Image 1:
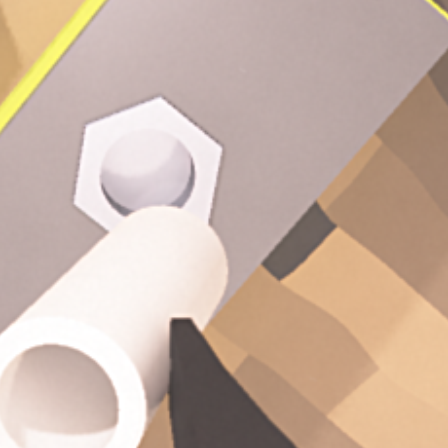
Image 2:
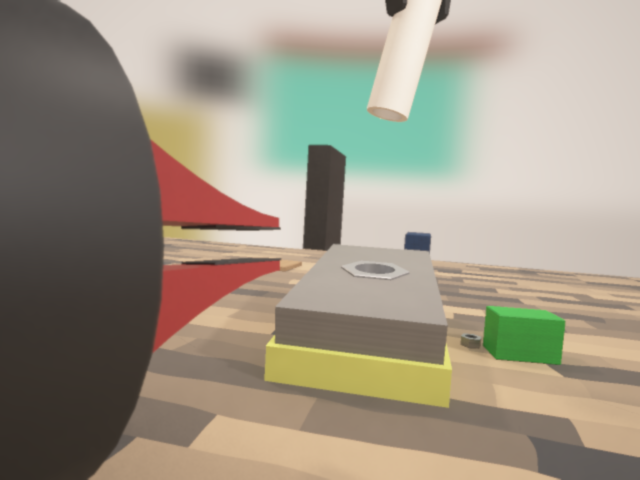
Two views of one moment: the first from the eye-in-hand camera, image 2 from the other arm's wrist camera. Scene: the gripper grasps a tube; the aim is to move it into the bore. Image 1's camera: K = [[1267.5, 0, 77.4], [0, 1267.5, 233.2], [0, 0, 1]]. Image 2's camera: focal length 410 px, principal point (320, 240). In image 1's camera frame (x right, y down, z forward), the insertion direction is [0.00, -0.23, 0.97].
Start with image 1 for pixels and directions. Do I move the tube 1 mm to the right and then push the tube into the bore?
Not yet. Tilt the tube's rear end 15° to the right, pivoting on its leading end. Then make that move, and slide it straight in.
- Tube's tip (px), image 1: (164, 268)
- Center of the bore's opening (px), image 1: (147, 176)
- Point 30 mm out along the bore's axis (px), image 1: (155, 204)
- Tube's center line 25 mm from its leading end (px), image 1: (130, 311)
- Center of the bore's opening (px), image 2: (374, 268)
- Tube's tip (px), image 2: (386, 114)
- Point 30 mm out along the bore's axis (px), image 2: (378, 212)
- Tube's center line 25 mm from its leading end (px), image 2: (400, 65)
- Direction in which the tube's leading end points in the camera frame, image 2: [-0.27, 0.96, 0.06]
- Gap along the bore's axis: 80 mm
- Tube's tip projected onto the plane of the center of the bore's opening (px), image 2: (377, 268)
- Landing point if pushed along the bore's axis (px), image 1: (141, 176)
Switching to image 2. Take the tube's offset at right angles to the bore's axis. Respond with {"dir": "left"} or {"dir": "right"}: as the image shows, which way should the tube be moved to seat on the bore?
{"dir": "left"}
